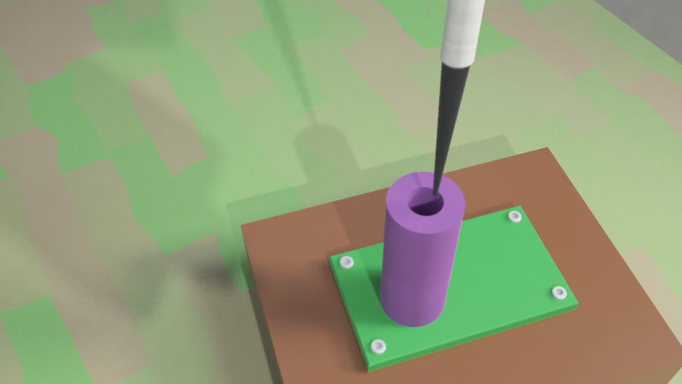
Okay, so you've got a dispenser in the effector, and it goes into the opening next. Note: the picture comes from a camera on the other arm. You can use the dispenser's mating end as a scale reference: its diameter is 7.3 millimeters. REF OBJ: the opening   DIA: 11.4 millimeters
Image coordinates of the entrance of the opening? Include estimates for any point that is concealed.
(425, 201)
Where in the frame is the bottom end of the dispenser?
(435, 194)
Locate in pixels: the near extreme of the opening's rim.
(423, 215)
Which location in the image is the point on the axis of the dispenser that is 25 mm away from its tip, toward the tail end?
(445, 128)
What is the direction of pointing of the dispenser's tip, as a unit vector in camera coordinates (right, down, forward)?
[-0.02, 0.72, 0.70]
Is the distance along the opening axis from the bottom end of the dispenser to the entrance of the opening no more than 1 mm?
No
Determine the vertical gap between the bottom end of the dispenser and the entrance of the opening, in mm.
8
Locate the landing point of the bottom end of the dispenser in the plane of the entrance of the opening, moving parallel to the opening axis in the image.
(432, 210)
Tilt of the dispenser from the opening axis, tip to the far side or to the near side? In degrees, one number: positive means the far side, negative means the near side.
-7.4
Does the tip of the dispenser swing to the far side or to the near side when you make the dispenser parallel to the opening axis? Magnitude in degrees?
7.4° to the far side
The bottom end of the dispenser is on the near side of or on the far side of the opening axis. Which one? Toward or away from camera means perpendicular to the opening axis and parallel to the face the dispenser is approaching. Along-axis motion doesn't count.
Near side
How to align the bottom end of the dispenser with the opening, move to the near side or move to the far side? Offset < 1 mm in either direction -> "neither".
Far side
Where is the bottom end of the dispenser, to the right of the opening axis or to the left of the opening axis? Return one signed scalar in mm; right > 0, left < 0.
3
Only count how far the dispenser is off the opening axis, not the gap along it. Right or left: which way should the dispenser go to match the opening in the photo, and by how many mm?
Left, 3 mm
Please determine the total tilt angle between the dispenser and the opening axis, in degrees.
7.4
